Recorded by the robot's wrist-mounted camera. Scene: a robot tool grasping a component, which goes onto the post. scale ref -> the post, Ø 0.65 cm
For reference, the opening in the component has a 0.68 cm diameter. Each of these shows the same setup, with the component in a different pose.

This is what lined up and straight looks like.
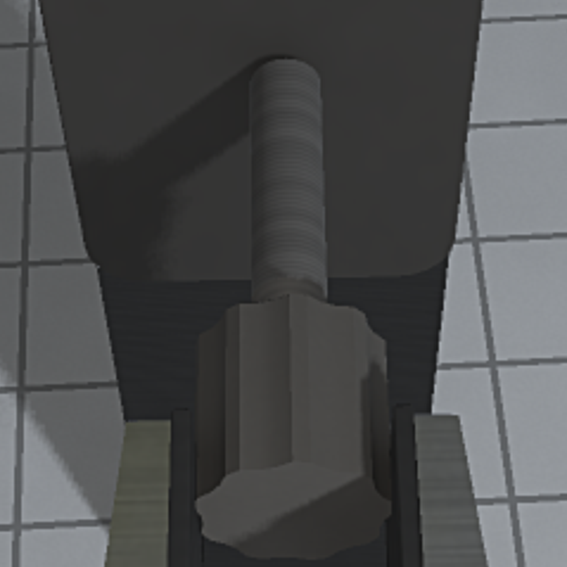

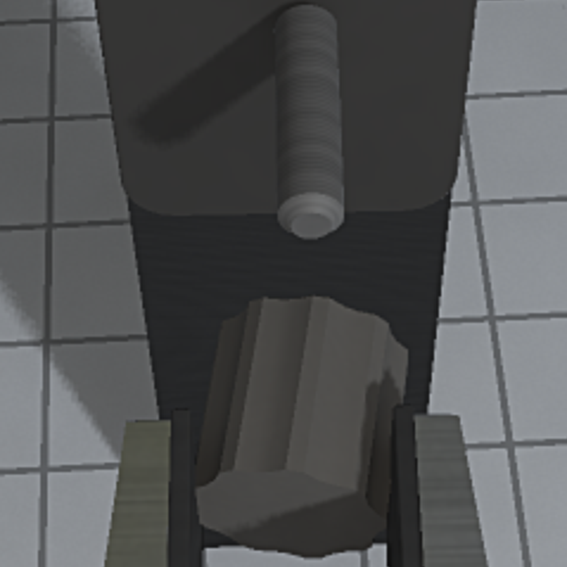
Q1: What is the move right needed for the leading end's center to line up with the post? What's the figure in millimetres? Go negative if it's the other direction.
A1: 0.1

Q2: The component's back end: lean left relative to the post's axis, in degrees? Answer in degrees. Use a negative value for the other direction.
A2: 9

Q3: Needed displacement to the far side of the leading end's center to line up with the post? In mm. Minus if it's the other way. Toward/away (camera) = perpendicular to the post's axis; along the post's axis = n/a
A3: 11.6

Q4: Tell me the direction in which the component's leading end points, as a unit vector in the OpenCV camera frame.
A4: [0.14, -0.89, 0.44]

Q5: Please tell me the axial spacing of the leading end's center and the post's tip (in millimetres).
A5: 22.2

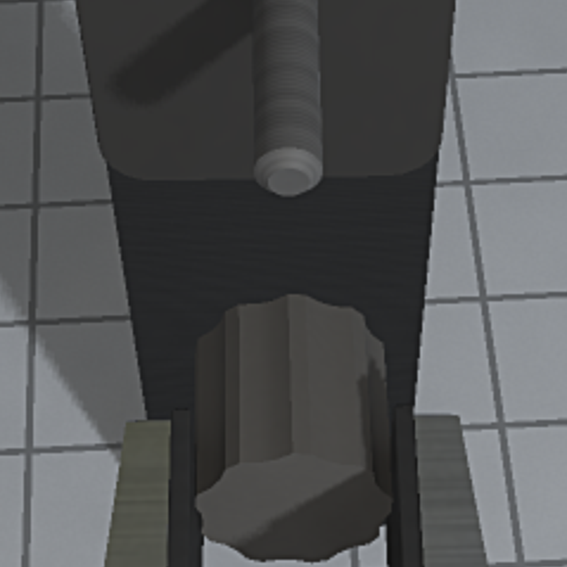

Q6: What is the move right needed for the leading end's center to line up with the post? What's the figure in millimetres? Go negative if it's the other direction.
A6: 0.2

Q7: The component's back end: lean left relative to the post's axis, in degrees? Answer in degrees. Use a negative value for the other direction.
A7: 0

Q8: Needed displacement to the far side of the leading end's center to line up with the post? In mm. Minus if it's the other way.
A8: 4.5

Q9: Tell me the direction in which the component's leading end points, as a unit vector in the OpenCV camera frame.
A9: [-0.02, -0.83, 0.56]

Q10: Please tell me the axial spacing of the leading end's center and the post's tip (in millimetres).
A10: 22.7

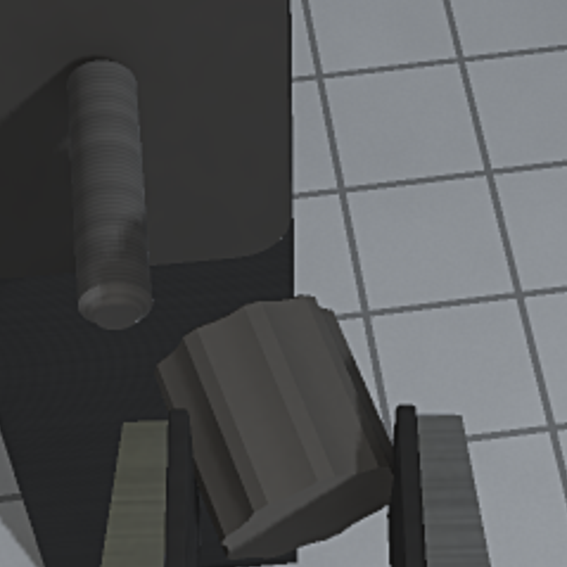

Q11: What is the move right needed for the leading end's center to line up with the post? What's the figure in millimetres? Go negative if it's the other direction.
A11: -10.5

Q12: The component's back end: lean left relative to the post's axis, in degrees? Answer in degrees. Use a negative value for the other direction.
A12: -16

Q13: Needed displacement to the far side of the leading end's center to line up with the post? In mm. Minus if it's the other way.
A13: 4.3

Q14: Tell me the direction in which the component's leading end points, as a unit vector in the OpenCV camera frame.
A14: [-0.36, -0.88, 0.31]

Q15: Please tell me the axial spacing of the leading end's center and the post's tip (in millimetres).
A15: 6.7

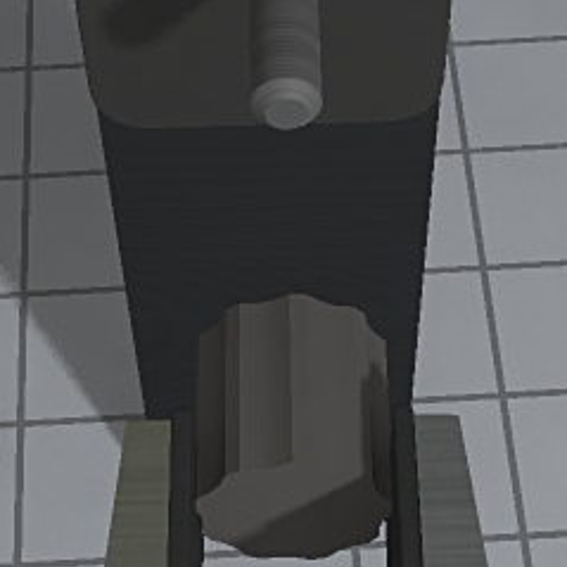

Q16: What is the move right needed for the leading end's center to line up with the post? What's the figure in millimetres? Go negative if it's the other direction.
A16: 0.2

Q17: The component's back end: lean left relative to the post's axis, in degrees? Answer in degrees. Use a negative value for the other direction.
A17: 0

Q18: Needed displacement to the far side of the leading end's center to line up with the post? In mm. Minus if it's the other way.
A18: -2.4

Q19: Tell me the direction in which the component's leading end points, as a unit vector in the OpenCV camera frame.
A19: [-0.01, -0.87, 0.50]

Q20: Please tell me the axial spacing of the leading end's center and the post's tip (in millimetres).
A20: 24.1
